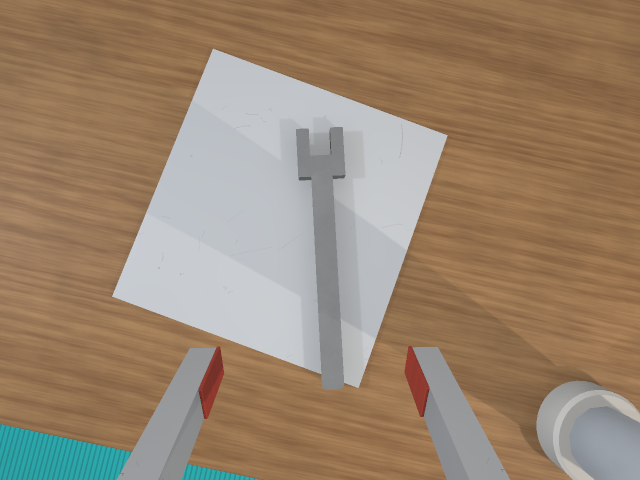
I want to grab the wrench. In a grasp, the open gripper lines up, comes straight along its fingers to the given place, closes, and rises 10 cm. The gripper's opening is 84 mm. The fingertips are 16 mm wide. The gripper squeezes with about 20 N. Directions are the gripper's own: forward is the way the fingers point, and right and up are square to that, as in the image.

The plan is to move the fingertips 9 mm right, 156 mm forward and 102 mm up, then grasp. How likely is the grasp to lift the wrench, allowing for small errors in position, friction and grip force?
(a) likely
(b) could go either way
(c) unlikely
c
